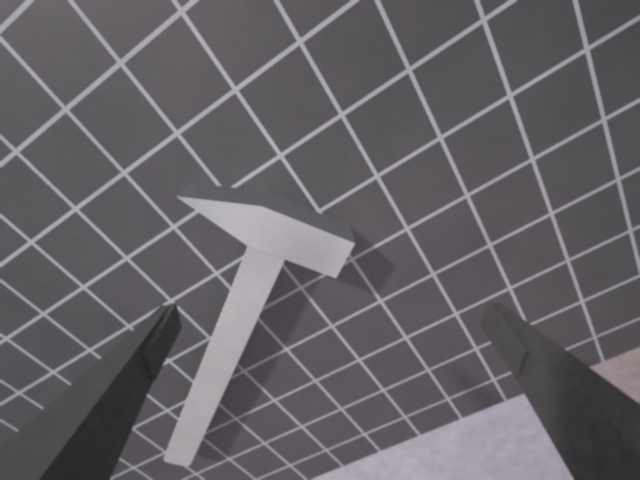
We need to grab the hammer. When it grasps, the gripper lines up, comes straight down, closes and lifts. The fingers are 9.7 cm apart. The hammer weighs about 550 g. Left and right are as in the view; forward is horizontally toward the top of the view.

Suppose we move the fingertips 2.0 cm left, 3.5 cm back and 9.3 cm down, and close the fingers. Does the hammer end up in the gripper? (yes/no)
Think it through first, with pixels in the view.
Open fingertips: (210, 263) and (370, 263)
Their height above the table: 3.1 cm
Way in: clear.
Between the pads: nothing. They close 0.4 cm short of it.
Answer: no

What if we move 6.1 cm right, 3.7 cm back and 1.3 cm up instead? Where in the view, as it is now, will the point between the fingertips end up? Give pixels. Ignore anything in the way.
(515, 423)

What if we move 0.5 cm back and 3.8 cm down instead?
(327, 267)

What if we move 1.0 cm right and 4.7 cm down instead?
(348, 246)

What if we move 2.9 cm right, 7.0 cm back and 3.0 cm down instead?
(386, 388)
